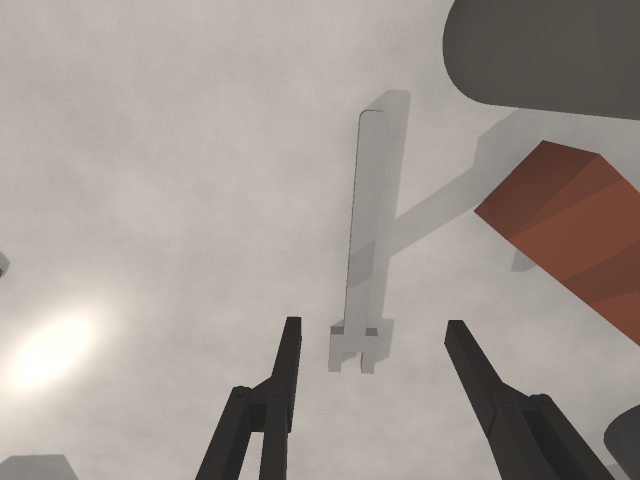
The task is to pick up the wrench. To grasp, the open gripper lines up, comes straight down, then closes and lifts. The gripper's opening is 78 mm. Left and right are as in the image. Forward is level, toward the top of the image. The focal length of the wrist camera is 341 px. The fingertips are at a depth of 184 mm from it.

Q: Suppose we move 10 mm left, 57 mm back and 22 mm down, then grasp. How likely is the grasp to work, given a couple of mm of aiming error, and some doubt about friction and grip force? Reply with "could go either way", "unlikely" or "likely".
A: could go either way

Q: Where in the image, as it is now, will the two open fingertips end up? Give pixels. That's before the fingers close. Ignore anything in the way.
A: [291, 376] and [407, 379]

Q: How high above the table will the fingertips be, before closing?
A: 7 mm
